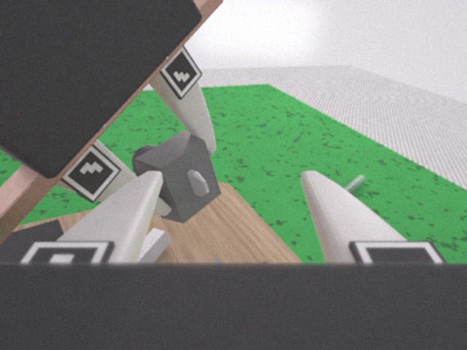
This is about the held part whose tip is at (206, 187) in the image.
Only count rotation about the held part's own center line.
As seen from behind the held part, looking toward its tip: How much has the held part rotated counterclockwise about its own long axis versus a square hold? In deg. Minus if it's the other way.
20
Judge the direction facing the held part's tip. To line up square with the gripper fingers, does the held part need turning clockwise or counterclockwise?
Counterclockwise
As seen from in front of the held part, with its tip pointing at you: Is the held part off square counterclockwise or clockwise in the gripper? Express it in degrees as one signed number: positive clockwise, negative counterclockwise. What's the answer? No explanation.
20
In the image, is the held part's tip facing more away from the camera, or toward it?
Toward
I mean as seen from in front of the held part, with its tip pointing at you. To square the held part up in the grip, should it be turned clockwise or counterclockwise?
Counterclockwise
